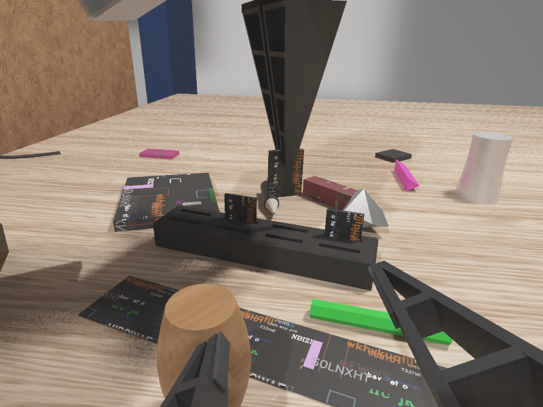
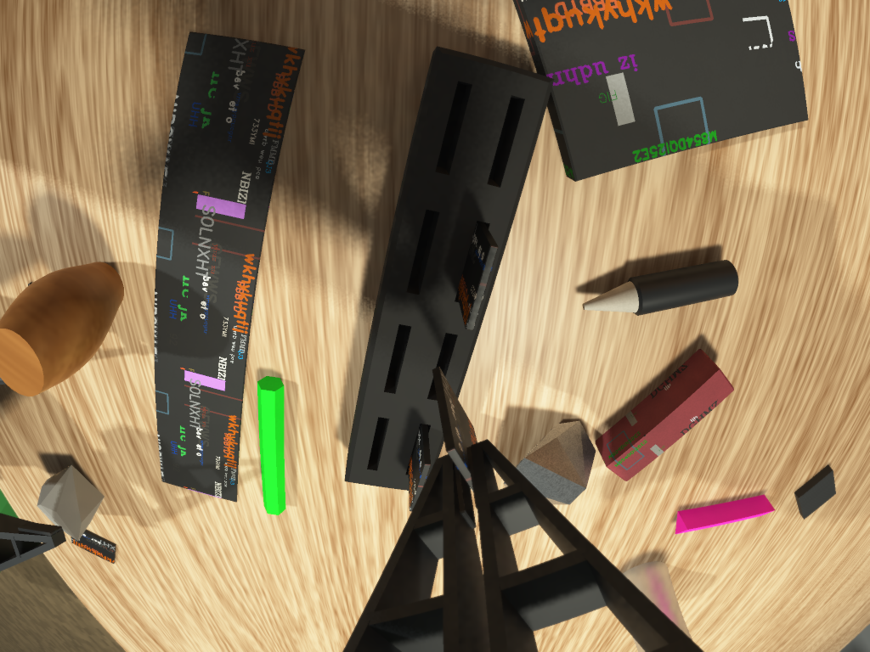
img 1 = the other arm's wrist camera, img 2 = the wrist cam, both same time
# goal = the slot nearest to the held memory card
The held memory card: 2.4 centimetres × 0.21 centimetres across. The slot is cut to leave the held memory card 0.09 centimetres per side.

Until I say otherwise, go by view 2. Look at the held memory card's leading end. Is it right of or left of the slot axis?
right
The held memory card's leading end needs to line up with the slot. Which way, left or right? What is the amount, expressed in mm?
left, 2 mm
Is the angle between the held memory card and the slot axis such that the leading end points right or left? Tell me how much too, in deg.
left, 2 deg
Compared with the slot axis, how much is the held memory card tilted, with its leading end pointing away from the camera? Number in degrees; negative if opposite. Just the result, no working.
-1
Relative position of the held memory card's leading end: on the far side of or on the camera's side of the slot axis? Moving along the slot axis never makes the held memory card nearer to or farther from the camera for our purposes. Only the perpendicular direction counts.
camera's side
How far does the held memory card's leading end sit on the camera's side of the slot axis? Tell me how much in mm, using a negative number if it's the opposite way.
4
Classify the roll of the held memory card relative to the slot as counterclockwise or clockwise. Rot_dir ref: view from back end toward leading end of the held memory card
counterclockwise
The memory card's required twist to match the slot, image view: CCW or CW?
CW
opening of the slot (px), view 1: (289, 228)
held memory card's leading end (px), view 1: (284, 196)
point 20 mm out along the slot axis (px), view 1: (290, 202)
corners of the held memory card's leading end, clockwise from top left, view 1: (266, 197), (299, 194), (301, 195), (268, 198)
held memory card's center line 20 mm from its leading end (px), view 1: (285, 167)
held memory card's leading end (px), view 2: (453, 399)
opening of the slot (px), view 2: (441, 368)
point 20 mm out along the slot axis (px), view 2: (446, 405)
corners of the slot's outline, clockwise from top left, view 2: (445, 332), (457, 334), (438, 400), (427, 398)
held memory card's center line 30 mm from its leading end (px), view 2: (470, 476)
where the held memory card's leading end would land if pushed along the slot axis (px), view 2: (446, 355)
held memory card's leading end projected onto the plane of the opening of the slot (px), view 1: (283, 227)
